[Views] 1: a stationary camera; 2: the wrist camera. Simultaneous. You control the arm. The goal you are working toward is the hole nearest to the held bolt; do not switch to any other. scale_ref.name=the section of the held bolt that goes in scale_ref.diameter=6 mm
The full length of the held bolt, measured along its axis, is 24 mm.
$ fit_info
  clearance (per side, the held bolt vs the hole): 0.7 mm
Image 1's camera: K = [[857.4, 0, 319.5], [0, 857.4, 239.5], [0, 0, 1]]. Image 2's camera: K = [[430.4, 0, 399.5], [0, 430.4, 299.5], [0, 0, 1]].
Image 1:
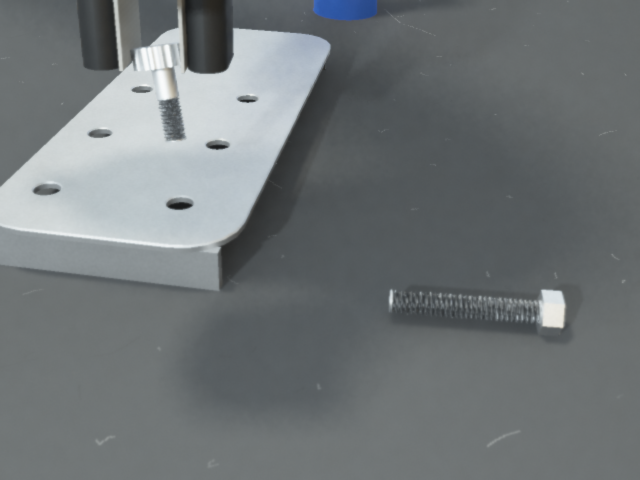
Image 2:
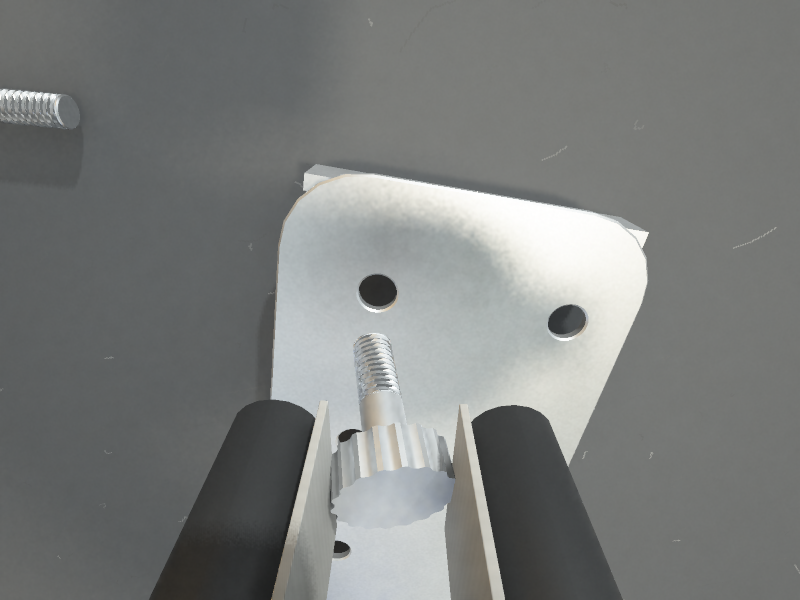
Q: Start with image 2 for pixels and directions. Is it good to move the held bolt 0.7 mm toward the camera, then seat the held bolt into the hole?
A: No. Tilt the held bolt's rear end 11° left and 14° toward the camera, pivoting on its tip. Then make that move, and push it straight in.
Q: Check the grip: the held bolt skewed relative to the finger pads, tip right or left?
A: Left
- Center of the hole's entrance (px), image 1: (179, 202)
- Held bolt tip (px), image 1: (176, 140)
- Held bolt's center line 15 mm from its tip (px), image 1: (165, 82)
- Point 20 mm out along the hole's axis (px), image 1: (175, 134)
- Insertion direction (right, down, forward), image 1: [-0.02, 0.85, 0.52]
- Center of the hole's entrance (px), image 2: (377, 293)
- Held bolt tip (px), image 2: (371, 345)
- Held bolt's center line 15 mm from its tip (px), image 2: (384, 429)
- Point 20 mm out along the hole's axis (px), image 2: (370, 348)
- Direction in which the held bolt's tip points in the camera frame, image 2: [-0.16, -0.64, 0.75]
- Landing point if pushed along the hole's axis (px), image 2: (377, 296)
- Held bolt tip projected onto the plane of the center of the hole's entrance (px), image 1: (180, 201)
